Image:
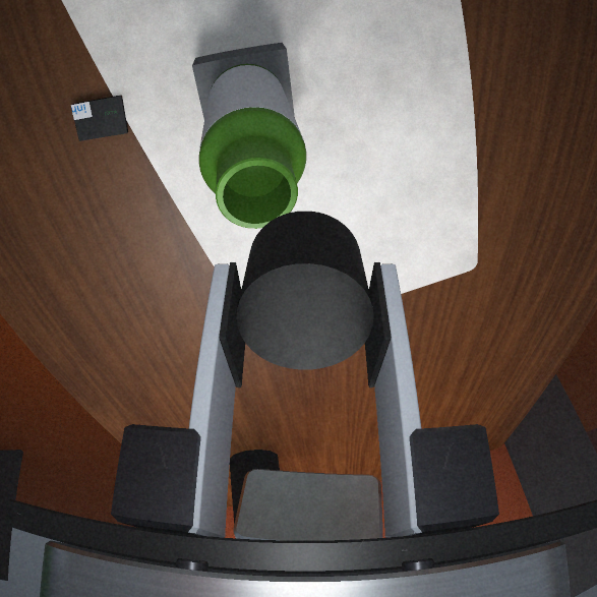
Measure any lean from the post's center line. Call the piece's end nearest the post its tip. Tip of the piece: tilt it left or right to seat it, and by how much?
Left by 8°
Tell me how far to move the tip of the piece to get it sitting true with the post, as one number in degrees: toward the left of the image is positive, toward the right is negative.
8°
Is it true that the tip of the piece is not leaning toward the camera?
Yes
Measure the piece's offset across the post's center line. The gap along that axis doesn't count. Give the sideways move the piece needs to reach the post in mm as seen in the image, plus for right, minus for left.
-10 mm
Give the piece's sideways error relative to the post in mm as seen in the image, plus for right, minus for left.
+10 mm
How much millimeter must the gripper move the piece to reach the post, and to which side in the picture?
10 mm to the left
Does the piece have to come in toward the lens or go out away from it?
in
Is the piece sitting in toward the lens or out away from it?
out
